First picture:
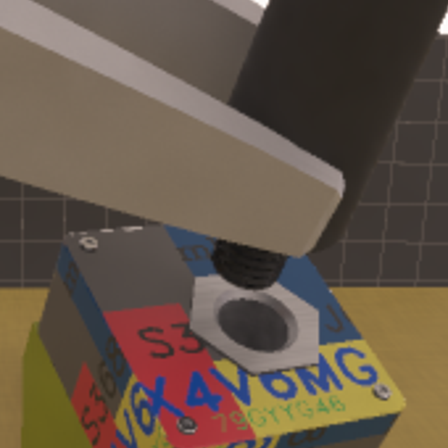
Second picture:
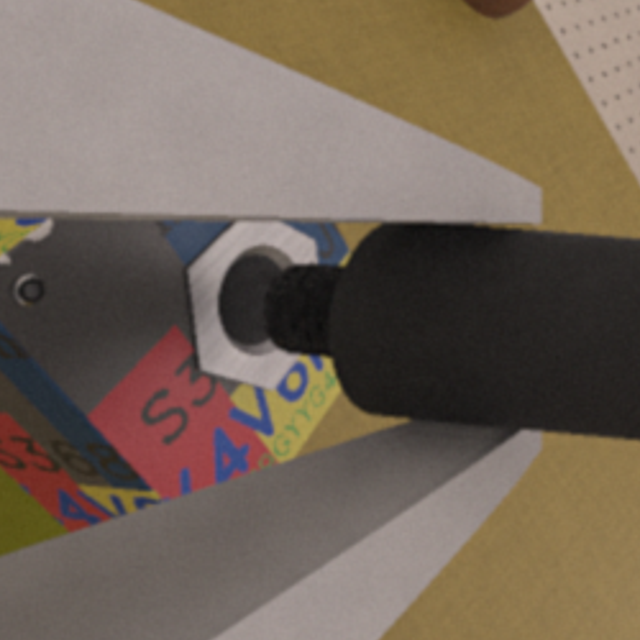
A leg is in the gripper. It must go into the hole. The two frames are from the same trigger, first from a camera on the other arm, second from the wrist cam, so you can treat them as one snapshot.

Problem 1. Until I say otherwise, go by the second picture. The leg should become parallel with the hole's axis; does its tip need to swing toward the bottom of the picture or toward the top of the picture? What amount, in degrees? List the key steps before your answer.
Tip at (295, 307)
50 mm back along its center line: (561, 331)
If it were straight, that would be at (562, 315)
The difference has a component of 16.0 px toward the bottom of the picture
At about 6.43 px/mm, that's 16.0 / 6.43 = 2.5 mm
Its rear end leans asin(2.5 / 50) = 3° that way, so its tip points toward the top of the picture
Answer: 3° down
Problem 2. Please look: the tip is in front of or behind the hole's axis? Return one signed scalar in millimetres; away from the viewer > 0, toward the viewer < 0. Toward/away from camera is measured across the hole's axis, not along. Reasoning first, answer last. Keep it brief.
The second picture: tip at (295, 307), hole at (262, 300)
The first picture: tip at (244, 266), hole at (256, 319)
Let g be the gap along the axis, d the offset away from the second picture's camera, and s the offset downward in the second picture
s ≈ 1.2 mm
In the second picture it looks 5.1 mm out along the axis: 0.73 g + 0.68 d = 5.1
In the first picture it looks -7.1 mm across the axis (right is positive): 1.0 d = -7.1
Solving: g = 13.6 mm, d = -7.1 mm
Answer: -7.1
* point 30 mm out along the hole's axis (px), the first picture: (301, 219)
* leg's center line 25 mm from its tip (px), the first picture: (281, 180)
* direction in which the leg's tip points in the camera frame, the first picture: [-0.24, 0.65, 0.72]
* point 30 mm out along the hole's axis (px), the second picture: (404, 303)
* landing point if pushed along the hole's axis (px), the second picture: (231, 305)
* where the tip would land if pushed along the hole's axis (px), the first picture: (225, 309)
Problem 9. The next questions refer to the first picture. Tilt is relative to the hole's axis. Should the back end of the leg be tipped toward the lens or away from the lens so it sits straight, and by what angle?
Away from the lens, 3°
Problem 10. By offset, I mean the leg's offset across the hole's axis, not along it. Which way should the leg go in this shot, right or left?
It should go right.
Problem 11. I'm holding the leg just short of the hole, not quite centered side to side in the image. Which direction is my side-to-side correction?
Rightward.
